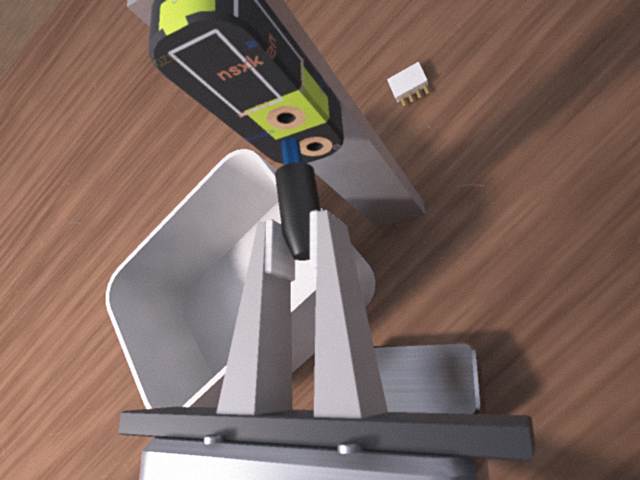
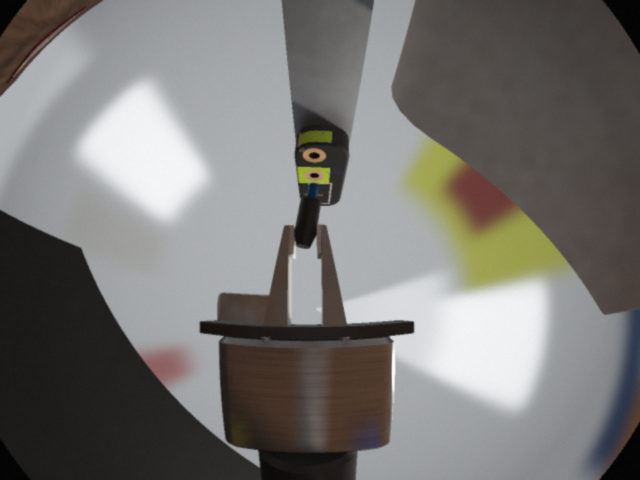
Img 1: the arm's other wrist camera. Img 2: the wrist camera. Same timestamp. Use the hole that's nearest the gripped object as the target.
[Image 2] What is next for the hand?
Swing the gripped object's tail end 5° right, pivoting on its tip. Move the gripped object 1.8 mm to the far side. Then guide it straight in.

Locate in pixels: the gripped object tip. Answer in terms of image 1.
[290, 141]

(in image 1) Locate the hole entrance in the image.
[286, 118]

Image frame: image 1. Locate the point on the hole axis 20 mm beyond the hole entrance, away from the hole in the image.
[288, 177]

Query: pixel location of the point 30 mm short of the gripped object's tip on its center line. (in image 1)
[303, 233]

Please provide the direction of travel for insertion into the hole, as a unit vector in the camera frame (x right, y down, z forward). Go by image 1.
[-0.07, -0.94, 0.33]

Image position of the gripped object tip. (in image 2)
[313, 184]

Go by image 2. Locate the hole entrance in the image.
[314, 175]

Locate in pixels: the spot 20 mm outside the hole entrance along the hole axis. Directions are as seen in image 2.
[312, 206]

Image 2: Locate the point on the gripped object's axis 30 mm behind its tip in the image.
[305, 234]

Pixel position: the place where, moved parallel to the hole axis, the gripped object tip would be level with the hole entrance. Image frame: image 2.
[314, 173]

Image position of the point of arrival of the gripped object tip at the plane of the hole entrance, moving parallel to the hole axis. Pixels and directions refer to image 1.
[289, 121]
